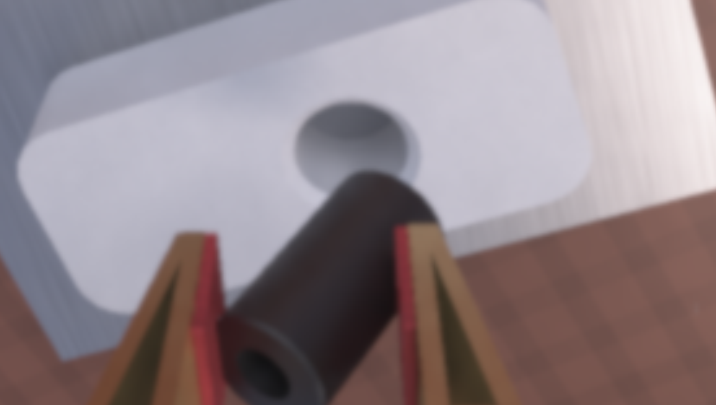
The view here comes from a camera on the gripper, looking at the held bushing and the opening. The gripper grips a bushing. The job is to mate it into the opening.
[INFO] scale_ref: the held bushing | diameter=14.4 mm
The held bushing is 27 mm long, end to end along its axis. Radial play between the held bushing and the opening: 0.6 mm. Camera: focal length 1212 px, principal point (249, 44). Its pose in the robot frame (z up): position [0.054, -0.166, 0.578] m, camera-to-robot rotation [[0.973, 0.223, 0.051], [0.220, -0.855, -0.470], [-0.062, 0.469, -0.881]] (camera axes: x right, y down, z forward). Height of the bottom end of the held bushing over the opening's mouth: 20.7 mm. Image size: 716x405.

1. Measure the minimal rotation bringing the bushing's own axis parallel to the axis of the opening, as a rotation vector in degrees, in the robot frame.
[-14, 28, 0]

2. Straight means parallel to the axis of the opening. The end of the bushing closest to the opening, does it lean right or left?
It leans right.

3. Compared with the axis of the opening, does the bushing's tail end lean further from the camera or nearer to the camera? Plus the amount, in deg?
5° further

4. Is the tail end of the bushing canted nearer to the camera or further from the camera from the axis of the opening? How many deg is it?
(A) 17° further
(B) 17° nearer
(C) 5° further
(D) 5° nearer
C

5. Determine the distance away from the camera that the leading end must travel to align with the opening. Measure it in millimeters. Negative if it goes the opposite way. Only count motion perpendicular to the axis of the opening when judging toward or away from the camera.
4.6

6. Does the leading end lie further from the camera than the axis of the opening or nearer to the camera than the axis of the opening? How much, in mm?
4.6 mm nearer

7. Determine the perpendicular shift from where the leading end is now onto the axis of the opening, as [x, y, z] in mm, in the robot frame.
[-2.8, -5.7, 0.0]

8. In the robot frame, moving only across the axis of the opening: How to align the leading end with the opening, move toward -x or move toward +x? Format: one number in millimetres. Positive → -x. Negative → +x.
2.8
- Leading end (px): (389, 221)
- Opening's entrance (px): (351, 157)
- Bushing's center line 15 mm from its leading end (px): (322, 301)
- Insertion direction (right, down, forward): [0.06, -0.47, 0.88]
